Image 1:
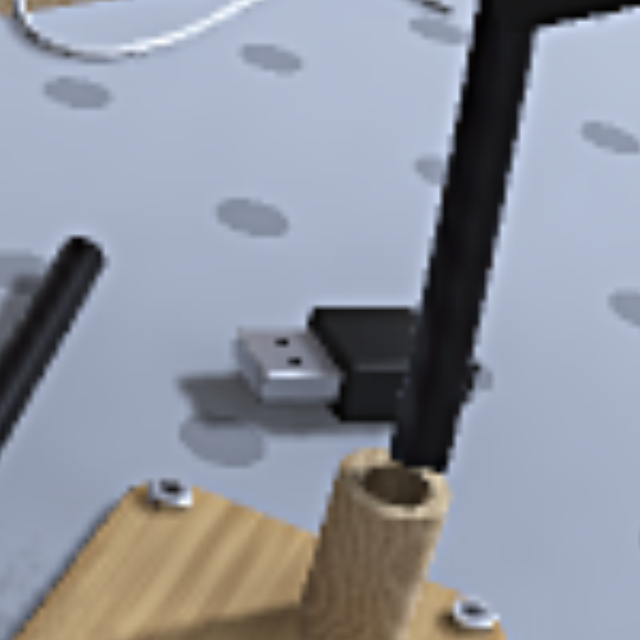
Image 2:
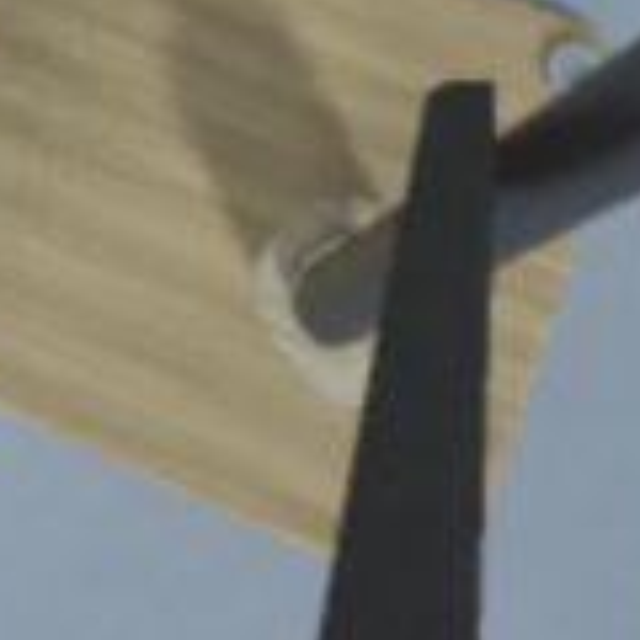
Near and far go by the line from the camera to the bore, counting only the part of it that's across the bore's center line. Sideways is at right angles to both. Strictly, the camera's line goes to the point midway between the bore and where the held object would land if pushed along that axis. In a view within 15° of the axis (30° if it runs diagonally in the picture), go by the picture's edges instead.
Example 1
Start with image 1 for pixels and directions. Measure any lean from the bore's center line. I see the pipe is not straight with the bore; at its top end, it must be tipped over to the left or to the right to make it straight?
It must be tipped to the right.
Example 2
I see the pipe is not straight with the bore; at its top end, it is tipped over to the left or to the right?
It is tipped to the left.
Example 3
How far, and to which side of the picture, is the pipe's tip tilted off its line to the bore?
4° to the right
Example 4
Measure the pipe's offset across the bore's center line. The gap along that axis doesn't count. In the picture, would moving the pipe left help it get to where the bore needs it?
Yes
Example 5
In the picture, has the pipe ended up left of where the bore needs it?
No
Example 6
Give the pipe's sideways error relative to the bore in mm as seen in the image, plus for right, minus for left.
+1.9 mm
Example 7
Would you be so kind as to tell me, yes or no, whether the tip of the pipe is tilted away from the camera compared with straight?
No
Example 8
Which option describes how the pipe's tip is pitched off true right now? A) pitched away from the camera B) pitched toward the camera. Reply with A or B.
B
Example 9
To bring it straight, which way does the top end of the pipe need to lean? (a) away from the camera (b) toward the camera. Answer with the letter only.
b
